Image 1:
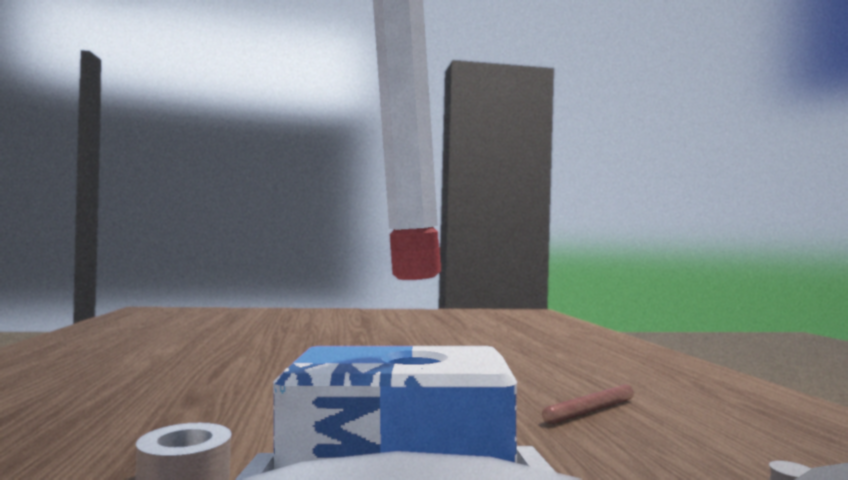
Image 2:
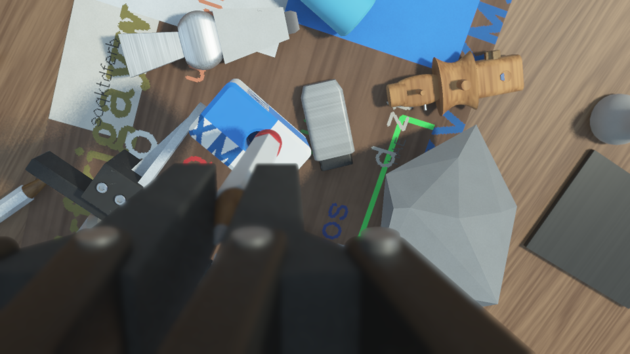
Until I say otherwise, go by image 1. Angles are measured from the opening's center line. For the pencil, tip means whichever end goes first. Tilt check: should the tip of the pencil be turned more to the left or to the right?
left
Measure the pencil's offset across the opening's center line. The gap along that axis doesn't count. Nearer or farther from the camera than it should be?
farther
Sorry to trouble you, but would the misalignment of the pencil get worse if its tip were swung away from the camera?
Yes
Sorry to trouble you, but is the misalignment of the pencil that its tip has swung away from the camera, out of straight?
Yes
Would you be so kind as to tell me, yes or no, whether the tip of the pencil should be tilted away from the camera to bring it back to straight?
No
